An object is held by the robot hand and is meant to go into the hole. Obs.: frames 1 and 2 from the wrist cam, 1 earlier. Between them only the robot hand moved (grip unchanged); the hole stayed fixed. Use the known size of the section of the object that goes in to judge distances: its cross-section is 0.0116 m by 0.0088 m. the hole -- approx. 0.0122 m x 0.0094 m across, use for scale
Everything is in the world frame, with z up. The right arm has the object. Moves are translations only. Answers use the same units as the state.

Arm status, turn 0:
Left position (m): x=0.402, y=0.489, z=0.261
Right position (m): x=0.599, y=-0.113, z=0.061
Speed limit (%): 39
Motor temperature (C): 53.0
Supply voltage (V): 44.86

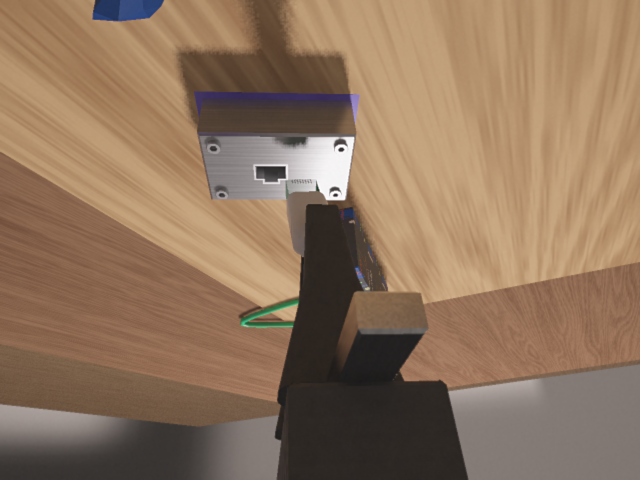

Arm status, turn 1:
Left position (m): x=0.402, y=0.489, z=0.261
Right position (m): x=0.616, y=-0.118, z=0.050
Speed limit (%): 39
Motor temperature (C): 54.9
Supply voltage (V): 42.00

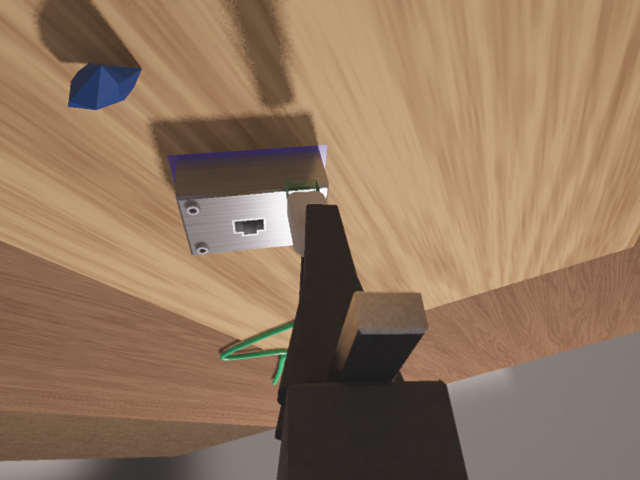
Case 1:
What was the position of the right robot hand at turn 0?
x=0.599, y=-0.113, z=0.061
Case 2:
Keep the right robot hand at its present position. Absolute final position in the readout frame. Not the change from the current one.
x=0.616, y=-0.118, z=0.050
